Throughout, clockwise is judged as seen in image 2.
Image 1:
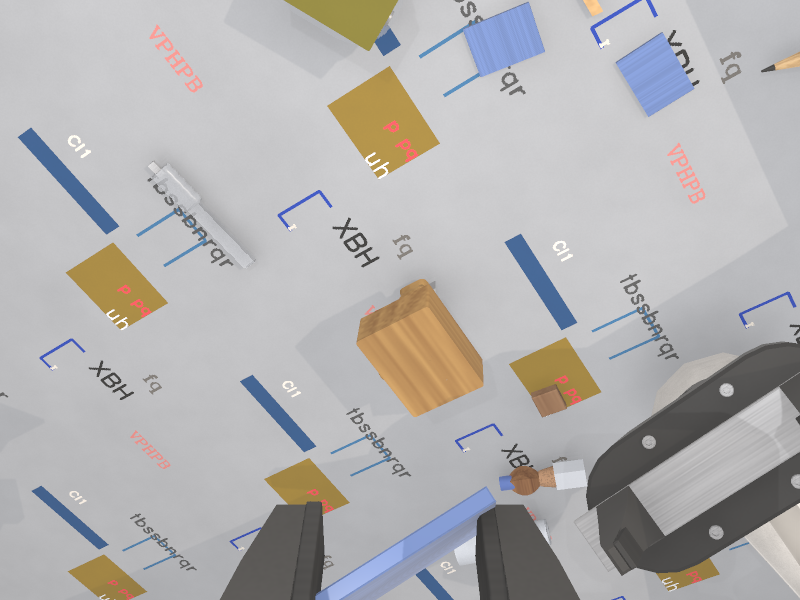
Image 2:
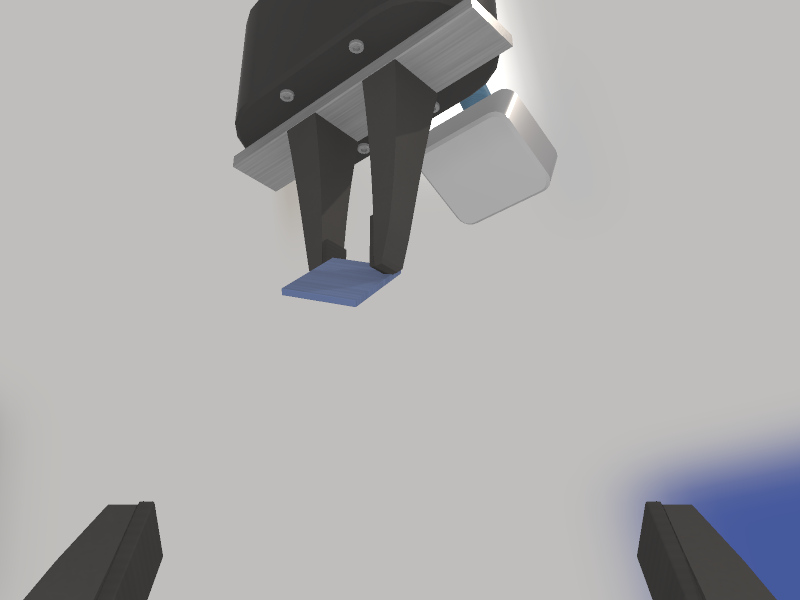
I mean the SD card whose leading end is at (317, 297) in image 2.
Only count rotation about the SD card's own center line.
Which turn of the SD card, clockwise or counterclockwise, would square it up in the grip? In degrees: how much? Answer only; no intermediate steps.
counterclockwise, 31°

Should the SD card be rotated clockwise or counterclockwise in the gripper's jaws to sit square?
counterclockwise
